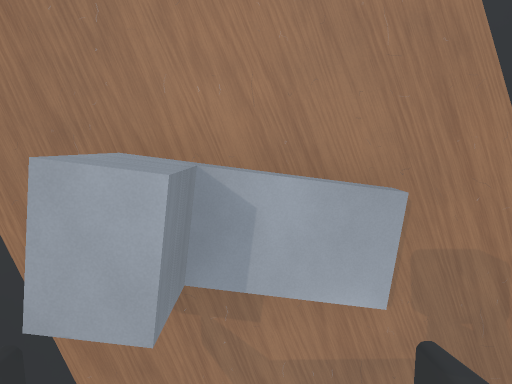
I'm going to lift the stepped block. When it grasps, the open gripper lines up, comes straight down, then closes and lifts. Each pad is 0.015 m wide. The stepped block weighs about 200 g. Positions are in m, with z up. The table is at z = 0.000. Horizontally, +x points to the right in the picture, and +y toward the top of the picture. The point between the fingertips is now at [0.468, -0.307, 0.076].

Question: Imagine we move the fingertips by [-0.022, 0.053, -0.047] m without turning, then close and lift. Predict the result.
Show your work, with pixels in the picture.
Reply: Open fingertips: [37, 164] and [311, 162]
Their height above the table: 0.029 m
Way in: clear.
The fingers overlap it by 0.035 m from their tips.
Width at the pads: 0.040 m
Once gripped, the pads press on it about 5° from head-on.
Weight: about 200 g
Center of mass: [199, 232], 0.037 m horizontally from the middle of where it's gripped
The pads can hold that.
Answer: It's held firmly, and lifts cleanly.

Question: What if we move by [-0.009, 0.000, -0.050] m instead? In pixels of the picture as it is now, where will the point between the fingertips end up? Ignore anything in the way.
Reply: [211, 289]

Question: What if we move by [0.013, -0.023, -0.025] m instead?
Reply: [263, 381]

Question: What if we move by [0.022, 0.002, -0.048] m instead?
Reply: [285, 287]

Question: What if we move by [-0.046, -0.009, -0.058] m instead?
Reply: [131, 302]
